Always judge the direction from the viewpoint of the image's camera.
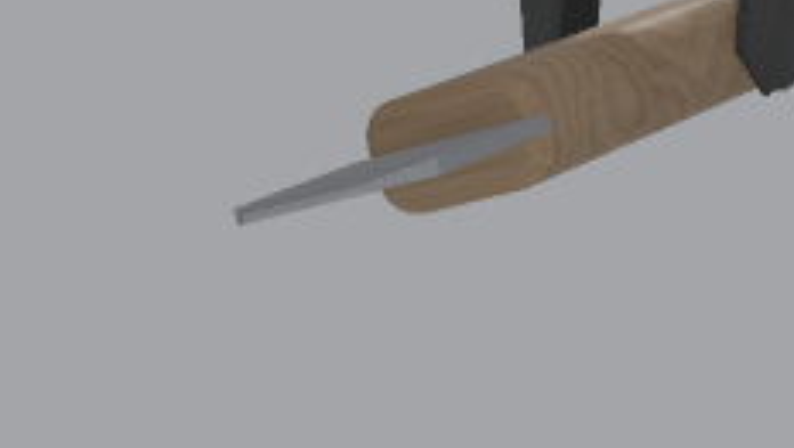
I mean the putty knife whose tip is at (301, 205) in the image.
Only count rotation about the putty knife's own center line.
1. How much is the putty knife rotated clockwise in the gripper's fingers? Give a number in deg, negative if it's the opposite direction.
-10
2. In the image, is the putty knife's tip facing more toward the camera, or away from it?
toward
